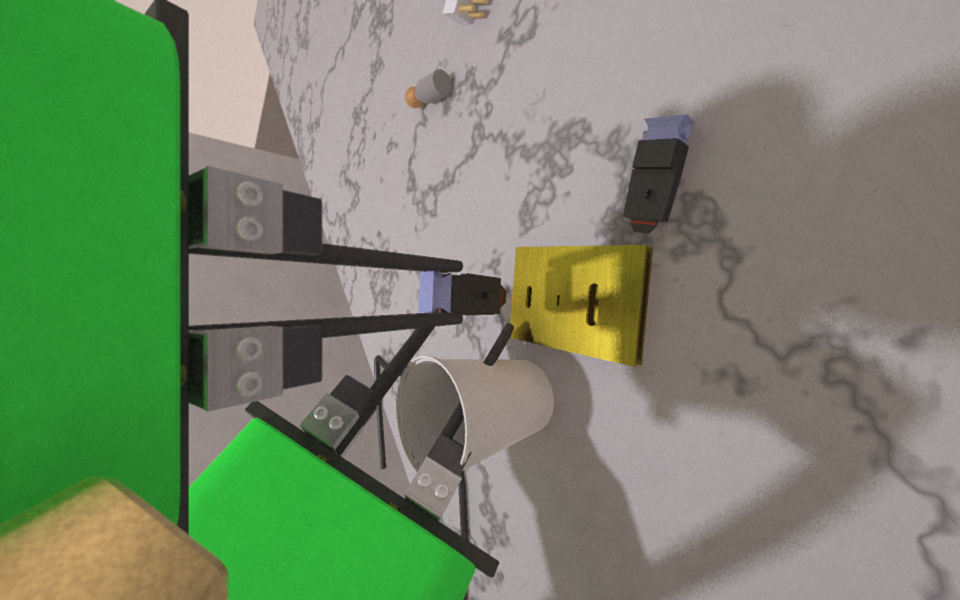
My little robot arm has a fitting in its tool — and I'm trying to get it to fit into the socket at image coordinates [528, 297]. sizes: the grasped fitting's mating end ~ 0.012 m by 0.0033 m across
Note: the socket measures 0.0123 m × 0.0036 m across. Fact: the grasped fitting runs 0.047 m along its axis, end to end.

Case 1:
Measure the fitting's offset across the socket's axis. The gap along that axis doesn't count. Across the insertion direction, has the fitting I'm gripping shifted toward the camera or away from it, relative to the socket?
It has shifted toward the camera.

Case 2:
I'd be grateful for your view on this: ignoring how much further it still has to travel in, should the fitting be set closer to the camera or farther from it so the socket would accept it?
farther
